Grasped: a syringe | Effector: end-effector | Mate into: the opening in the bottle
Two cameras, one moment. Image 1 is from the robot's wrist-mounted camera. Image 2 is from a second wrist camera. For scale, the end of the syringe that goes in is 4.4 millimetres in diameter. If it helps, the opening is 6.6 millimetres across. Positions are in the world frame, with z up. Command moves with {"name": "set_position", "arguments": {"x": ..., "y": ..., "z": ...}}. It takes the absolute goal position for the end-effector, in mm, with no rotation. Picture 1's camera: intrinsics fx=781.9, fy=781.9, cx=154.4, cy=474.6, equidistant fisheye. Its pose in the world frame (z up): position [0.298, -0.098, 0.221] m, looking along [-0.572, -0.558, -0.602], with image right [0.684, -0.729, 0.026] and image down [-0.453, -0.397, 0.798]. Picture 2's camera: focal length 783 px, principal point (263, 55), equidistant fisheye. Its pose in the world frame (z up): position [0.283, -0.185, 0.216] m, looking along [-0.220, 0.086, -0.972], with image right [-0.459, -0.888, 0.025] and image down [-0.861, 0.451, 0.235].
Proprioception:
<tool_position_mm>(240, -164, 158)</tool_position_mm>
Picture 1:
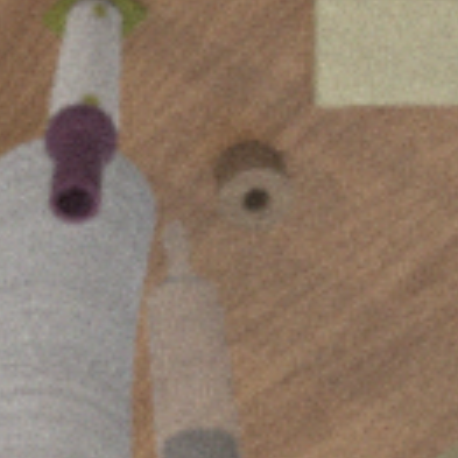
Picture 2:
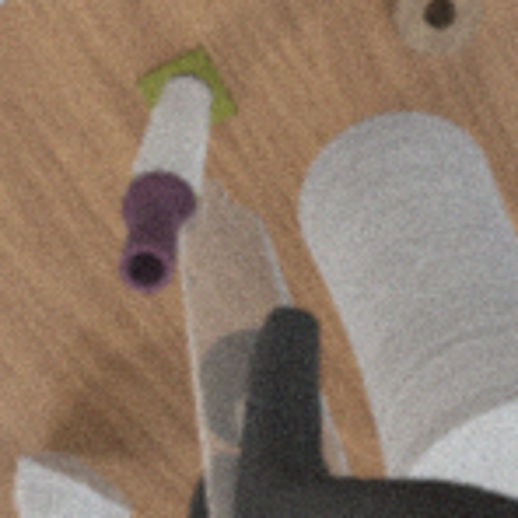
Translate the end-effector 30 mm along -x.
{"name": "set_position", "arguments": {"x": 210, "y": -164, "z": 158}}

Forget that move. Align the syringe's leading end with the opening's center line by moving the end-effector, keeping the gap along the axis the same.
{"name": "set_position", "arguments": {"x": 232, "y": -147, "z": 158}}
